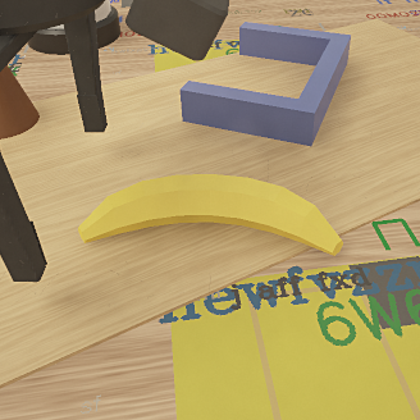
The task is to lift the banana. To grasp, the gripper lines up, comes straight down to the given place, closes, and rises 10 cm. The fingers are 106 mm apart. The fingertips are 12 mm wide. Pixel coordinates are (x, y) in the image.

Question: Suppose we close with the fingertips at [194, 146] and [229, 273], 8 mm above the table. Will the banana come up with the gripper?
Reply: Yes
